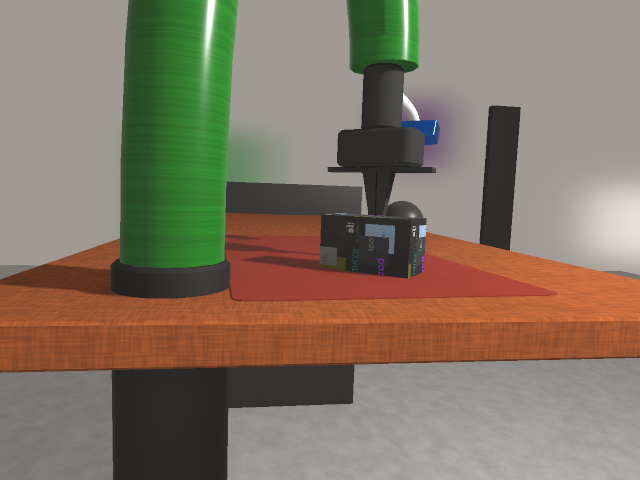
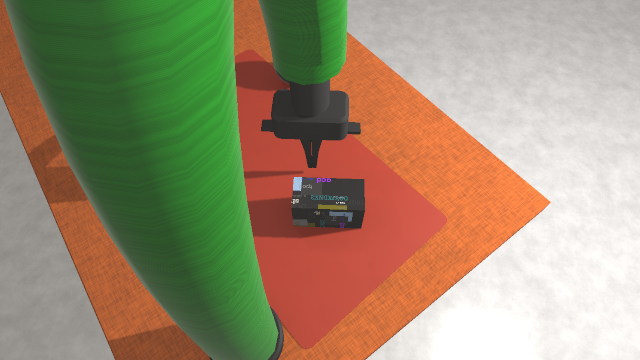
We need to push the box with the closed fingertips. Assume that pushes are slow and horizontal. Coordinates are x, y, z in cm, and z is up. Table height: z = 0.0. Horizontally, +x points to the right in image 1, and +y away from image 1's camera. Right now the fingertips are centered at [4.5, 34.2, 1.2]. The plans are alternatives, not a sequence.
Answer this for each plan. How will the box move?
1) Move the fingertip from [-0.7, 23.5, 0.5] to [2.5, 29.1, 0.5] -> It slides, and turns clockwise by about 35° (seen from above).
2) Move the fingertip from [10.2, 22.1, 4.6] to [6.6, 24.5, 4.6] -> It slides along with almost no turn.
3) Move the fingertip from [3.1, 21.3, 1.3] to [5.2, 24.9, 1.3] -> It slides, and turns counterclockwise by about 20° (seen from above).
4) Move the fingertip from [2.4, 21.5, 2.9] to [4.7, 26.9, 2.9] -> It slides, and turns counterclockwise by about 20° (seen from above).
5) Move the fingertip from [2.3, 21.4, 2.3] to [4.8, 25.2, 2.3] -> It slides, and turns counterclockwise by about 20° (seen from above).
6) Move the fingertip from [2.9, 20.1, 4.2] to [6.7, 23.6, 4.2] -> It slides, and turns counterclockwise by about 15° (seen from above).
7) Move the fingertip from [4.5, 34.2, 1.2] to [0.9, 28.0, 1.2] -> It slides, and turns counterclockwise by about 25° (seen from above).
